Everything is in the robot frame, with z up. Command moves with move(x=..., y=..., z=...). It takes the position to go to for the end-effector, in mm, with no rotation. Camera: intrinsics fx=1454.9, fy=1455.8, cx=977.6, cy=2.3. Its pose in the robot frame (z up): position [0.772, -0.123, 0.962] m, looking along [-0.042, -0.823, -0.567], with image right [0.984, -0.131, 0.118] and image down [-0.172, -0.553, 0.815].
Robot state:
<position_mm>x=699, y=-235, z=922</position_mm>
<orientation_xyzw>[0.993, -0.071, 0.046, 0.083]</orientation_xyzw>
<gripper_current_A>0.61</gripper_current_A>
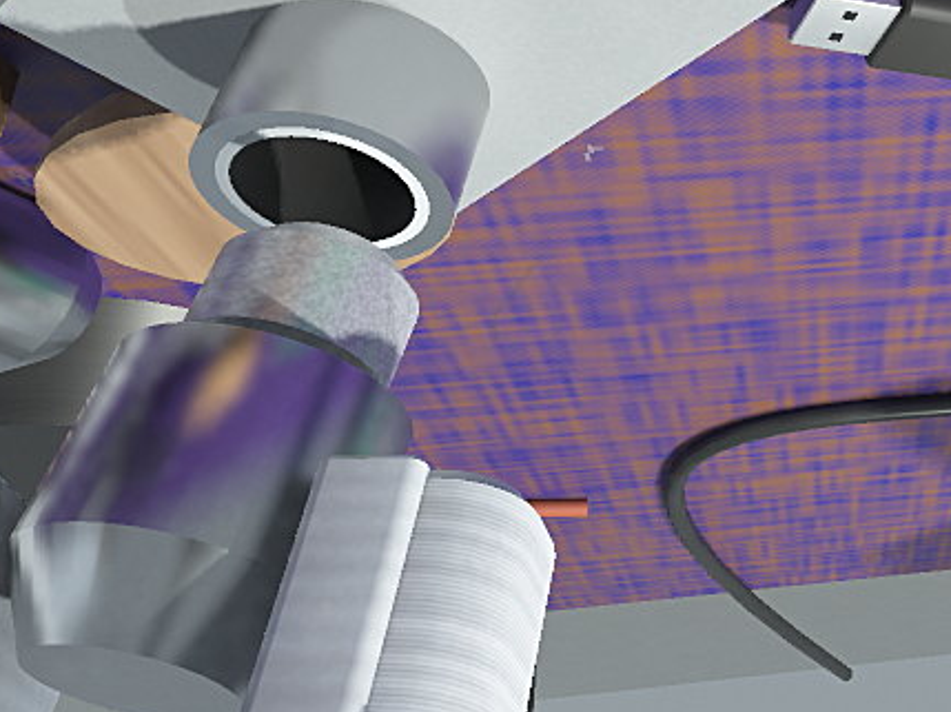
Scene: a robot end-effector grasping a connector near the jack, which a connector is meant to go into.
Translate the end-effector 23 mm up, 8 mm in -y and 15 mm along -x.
move(x=684, y=-243, z=945)
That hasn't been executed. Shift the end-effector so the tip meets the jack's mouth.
move(x=692, y=-243, z=909)
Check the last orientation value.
[0.993, -0.071, 0.046, 0.083]
